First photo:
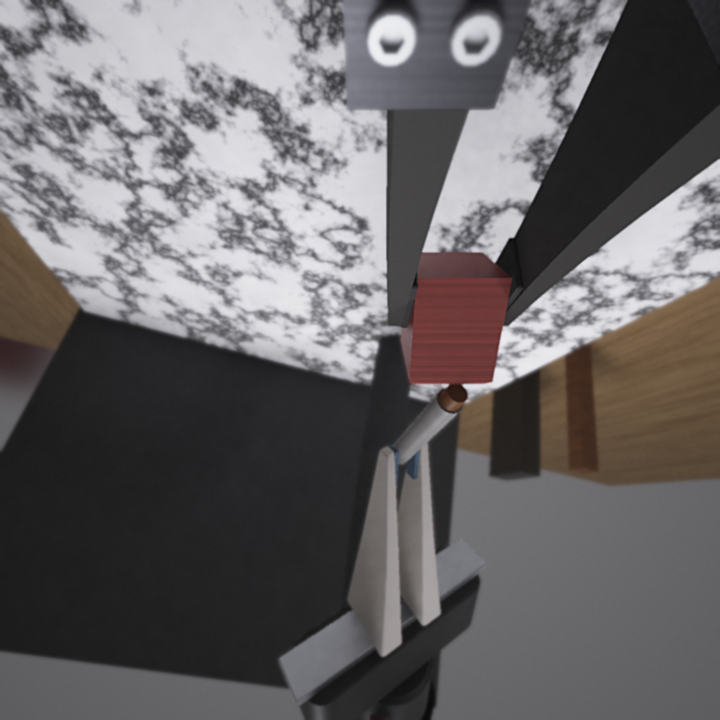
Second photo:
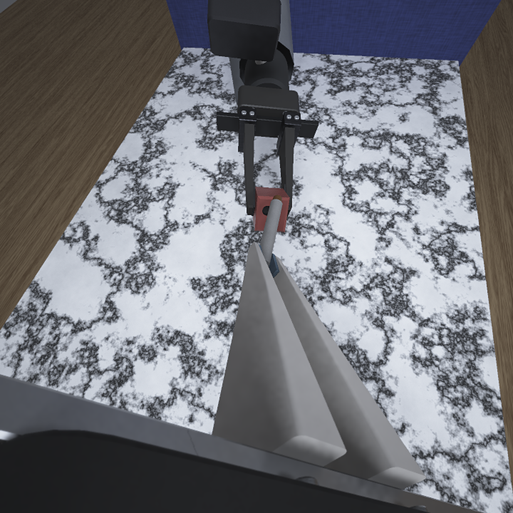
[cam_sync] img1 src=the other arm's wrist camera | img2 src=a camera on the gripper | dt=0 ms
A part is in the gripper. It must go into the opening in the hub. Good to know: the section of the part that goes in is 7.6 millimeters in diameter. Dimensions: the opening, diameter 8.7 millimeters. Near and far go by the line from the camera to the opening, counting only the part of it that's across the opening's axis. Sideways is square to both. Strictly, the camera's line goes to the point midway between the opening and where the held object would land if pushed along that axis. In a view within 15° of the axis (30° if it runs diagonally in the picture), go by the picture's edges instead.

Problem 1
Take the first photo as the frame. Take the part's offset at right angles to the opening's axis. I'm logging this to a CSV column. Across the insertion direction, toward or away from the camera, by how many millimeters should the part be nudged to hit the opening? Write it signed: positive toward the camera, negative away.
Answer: -9
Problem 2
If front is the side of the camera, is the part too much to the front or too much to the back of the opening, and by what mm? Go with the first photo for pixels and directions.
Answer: Too much to the front, 9 mm.
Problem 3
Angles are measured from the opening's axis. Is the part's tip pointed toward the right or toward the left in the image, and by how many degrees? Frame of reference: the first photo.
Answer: Toward the right, 20°
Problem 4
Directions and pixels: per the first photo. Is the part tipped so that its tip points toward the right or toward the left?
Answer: Its tip points toward the right.
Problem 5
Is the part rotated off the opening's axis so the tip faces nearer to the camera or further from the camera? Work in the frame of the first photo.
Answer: nearer
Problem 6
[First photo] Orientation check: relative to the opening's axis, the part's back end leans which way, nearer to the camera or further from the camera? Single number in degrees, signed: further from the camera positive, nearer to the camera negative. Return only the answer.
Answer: +26
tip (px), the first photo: x=457, y=392
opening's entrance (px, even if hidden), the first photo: x=431, y=369
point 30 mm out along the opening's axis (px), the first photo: x=424, y=436
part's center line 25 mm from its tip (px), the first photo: x=429, y=422
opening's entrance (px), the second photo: x=267, y=210
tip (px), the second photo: x=277, y=198
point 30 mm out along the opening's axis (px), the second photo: x=271, y=223
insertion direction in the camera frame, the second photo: [-0.07, -0.48, 0.88]
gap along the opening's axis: 2 mm
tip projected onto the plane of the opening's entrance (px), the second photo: x=277, y=197
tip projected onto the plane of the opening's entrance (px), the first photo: x=458, y=387
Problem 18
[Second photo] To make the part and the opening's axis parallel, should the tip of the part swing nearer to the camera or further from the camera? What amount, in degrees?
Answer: 20° further
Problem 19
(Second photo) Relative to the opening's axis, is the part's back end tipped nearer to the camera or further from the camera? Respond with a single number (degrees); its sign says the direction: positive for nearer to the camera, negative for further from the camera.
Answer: -20
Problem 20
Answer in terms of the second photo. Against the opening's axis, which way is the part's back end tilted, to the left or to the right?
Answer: left
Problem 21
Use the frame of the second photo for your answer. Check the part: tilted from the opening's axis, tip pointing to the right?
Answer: yes
